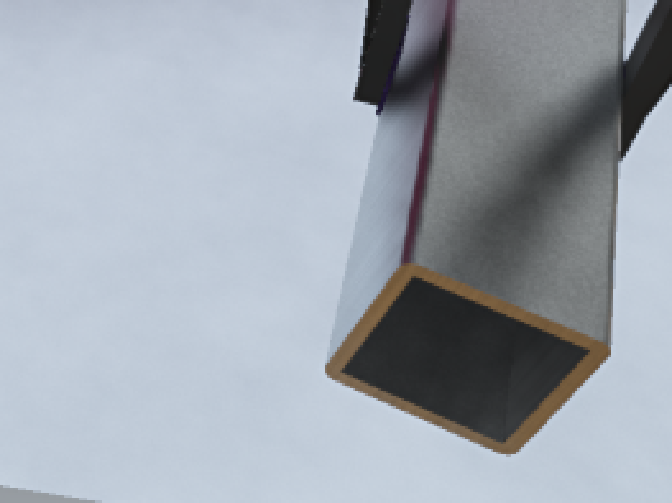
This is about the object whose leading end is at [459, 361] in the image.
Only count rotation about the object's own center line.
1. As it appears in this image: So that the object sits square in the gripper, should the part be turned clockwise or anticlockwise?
Anticlockwise
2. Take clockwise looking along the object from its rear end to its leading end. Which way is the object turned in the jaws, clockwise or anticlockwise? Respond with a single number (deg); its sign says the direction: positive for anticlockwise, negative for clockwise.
11
